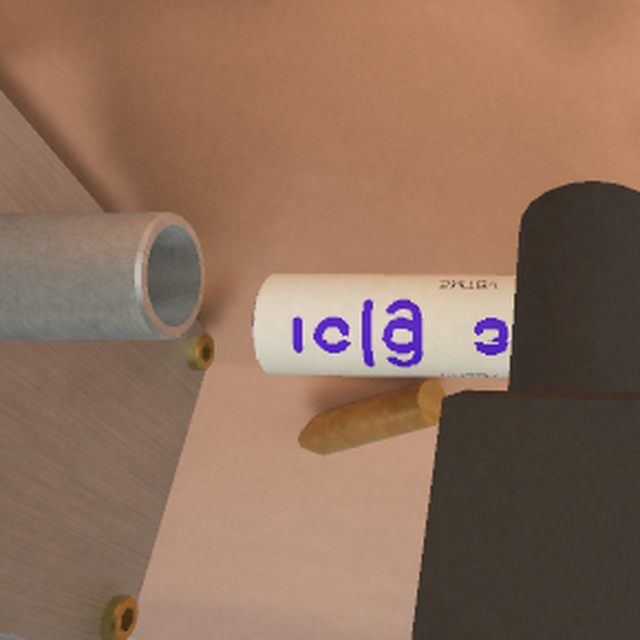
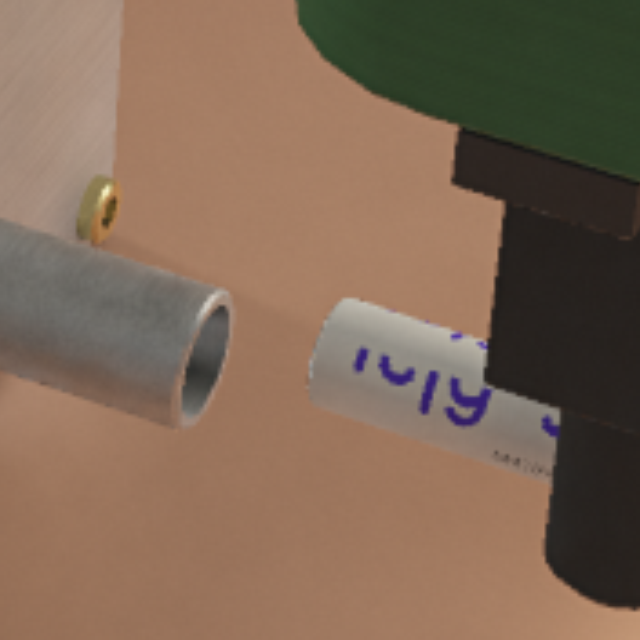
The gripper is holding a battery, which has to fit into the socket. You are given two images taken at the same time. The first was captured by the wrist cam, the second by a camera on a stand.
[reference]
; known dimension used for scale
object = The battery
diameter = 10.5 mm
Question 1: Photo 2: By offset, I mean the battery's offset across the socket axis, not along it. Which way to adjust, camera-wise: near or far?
Far.
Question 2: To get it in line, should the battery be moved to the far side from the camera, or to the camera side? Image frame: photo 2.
To the far side from the camera, 4 mm.
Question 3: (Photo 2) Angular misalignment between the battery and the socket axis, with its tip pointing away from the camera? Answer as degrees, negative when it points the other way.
1
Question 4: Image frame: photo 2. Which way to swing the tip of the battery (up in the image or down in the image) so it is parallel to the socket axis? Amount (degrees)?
0°
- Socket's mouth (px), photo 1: [175, 276]
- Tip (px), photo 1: [271, 323]
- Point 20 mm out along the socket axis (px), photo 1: [359, 274]
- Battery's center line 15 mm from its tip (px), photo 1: [416, 325]
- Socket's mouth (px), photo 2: [205, 361]
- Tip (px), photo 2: [328, 350]
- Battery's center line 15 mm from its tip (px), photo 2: [484, 401]
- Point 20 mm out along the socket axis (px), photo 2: [410, 428]
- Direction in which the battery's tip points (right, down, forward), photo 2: [-0.83, -0.26, 0.49]
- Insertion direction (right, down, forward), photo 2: [-0.84, -0.26, 0.48]
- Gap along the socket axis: 12 mm
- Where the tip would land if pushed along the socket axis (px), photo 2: [209, 311]
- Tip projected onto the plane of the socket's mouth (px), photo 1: [159, 324]
